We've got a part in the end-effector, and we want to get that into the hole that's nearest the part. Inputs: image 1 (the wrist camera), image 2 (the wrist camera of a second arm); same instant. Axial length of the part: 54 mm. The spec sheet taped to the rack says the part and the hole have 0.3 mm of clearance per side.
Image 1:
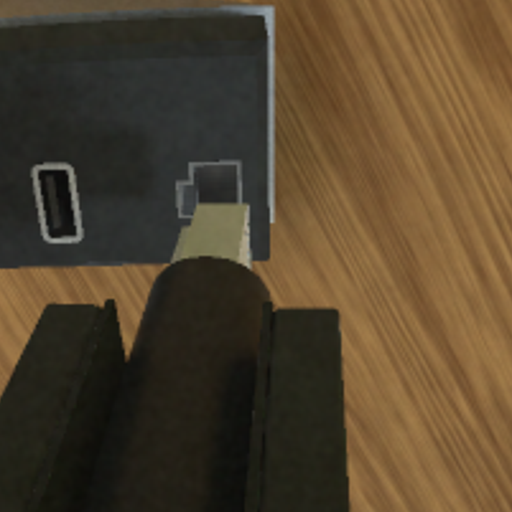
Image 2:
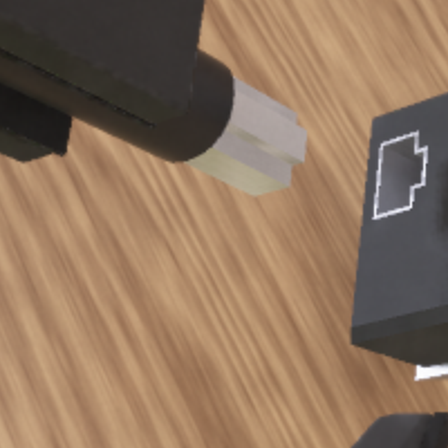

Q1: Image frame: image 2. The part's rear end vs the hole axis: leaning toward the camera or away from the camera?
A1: toward
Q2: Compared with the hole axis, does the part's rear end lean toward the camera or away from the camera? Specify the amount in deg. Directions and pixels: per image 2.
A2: toward, 6°
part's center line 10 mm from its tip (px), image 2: [224, 127]
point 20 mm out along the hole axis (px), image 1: [215, 265]
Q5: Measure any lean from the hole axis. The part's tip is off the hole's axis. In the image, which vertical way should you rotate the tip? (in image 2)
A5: Up
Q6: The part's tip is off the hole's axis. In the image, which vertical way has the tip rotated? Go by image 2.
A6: Down
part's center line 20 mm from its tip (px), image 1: [206, 334]
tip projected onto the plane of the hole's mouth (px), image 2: [386, 204]
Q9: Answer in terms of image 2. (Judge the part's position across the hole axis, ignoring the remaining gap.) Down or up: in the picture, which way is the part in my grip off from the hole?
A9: down
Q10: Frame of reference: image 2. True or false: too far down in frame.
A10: True
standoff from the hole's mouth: 21.5 mm
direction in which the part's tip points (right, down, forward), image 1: [-0.03, -0.45, 0.89]
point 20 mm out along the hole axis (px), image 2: [296, 127]
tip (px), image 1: [225, 242]
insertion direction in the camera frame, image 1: [-0.14, -0.46, 0.88]
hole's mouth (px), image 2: [396, 175]
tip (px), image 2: [277, 155]
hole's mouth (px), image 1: [216, 198]
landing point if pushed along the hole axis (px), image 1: [224, 172]
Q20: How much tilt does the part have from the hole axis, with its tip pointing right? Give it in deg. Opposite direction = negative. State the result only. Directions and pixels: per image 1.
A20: 6
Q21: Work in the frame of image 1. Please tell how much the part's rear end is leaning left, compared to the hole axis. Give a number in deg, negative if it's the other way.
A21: 6
